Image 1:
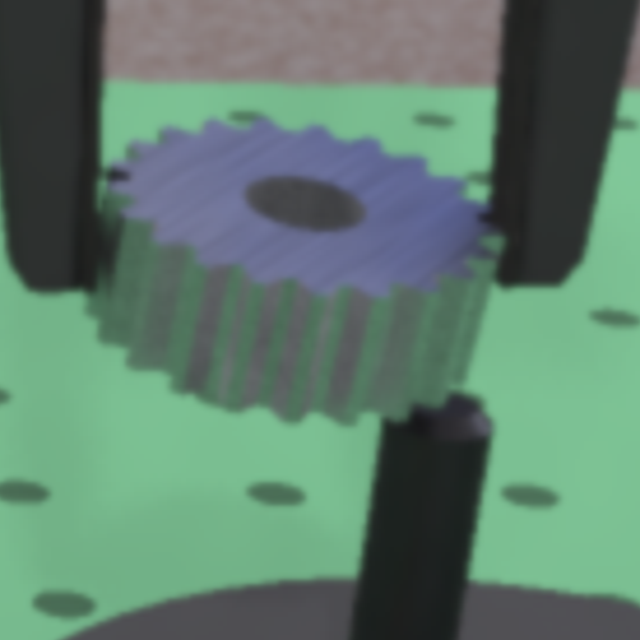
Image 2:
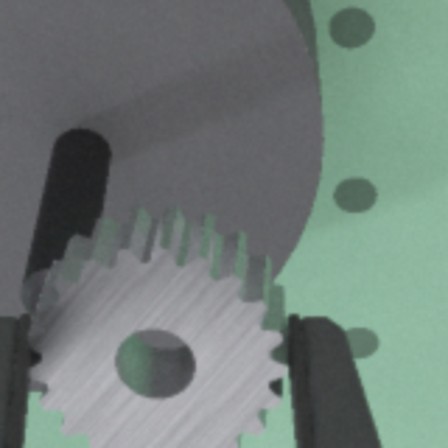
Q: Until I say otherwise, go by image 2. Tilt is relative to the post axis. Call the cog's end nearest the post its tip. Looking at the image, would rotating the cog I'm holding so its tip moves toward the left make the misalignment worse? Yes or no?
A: No
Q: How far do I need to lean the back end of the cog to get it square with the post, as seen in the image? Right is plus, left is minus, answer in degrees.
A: 4°
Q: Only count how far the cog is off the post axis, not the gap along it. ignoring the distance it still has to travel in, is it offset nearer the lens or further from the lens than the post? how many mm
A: nearer the lens, 5.7 mm
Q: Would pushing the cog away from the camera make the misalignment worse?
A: No
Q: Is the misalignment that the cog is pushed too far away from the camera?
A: No
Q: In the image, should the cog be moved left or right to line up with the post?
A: Left
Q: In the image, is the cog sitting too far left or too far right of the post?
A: Right
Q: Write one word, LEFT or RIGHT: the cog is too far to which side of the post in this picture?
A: RIGHT
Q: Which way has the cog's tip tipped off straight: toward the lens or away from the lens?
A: Away from the lens, by 7°.
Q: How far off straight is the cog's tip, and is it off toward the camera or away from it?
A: 7°, away from the camera
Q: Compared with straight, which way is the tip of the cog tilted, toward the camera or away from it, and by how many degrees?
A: Away from the camera, 7°
